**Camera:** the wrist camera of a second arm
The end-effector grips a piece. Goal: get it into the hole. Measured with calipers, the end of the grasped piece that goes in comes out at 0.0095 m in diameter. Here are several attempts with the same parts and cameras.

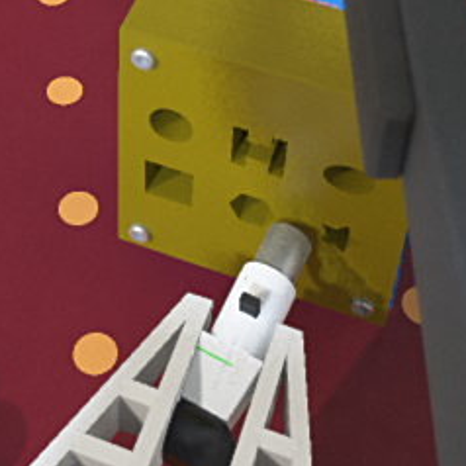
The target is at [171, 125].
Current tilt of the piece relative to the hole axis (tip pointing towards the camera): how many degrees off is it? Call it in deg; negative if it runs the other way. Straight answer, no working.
9
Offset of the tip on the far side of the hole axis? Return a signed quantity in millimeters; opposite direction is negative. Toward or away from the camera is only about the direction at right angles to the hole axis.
13.7
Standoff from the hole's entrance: 3.4 mm

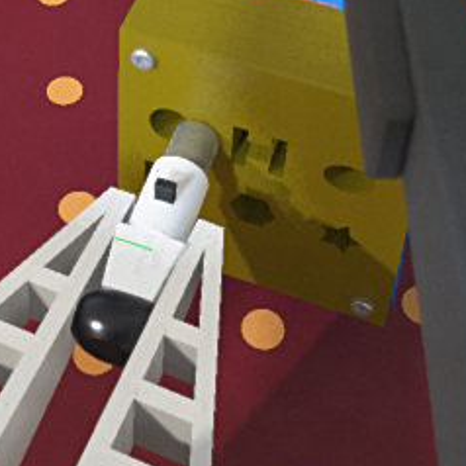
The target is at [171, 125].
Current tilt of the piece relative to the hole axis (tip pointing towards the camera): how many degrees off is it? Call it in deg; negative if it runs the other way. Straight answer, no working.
0
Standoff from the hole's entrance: 0.7 mm

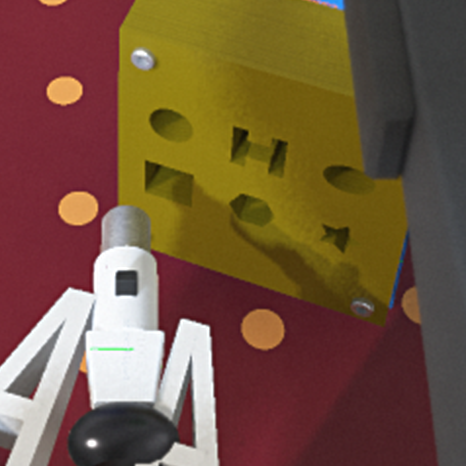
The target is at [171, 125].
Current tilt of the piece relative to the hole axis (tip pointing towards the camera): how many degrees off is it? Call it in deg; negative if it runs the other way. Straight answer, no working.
-11
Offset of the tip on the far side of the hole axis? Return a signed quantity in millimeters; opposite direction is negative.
3.9
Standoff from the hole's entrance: 22.4 mm

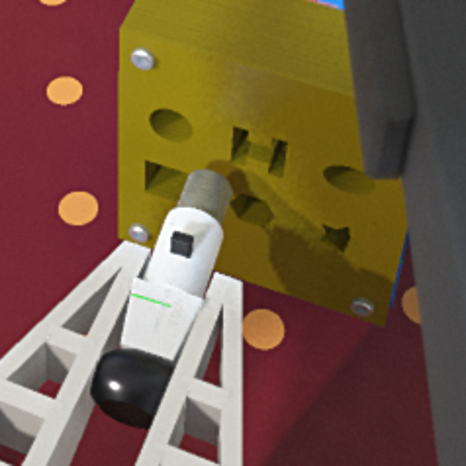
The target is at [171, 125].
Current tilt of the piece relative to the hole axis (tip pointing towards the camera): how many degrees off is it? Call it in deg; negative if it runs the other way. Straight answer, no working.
-1
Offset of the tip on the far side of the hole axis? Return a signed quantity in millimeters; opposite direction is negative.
2.6
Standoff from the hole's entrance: 7.3 mm

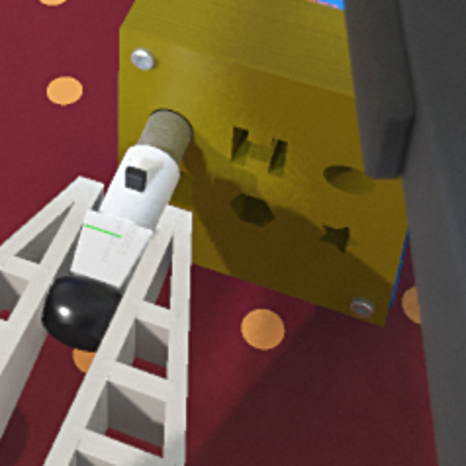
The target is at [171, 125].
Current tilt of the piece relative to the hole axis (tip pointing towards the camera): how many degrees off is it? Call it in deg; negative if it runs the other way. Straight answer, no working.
0
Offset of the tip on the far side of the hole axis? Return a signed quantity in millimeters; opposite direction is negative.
0.0
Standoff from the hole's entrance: 0.1 mm

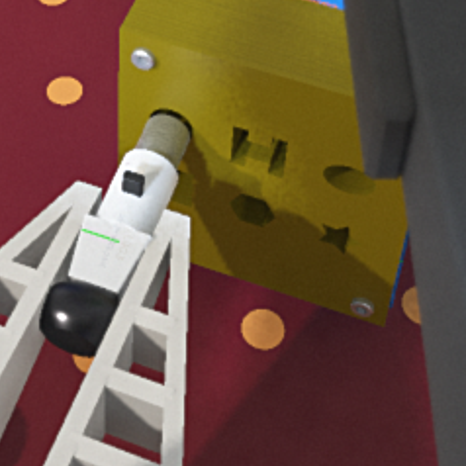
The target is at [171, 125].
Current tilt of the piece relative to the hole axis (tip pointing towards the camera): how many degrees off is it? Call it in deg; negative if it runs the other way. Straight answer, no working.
0
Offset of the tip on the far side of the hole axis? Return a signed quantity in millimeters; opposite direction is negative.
0.1
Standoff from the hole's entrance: 1.2 mm

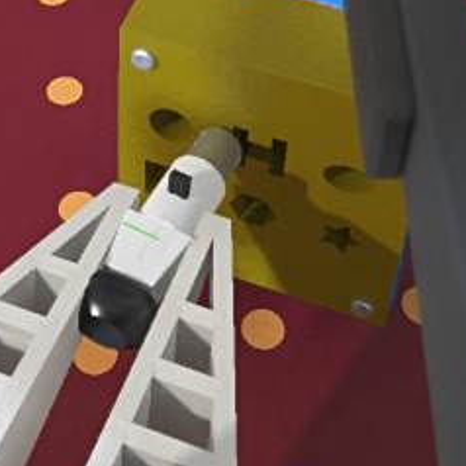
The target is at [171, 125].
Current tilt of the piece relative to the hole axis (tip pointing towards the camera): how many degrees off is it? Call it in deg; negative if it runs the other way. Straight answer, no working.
-5
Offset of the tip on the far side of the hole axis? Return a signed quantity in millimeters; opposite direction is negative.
-4.1
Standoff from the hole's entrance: 2.3 mm

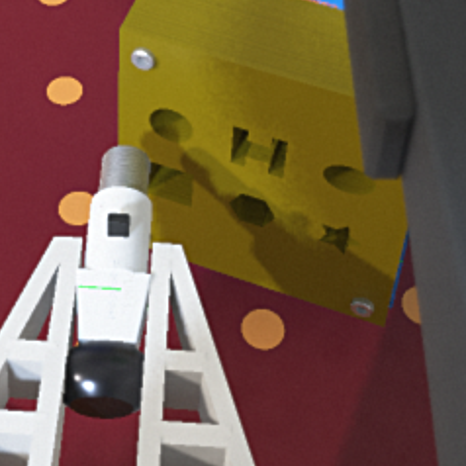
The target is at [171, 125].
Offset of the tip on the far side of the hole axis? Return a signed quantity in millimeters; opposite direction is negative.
-0.9
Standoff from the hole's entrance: 13.2 mm
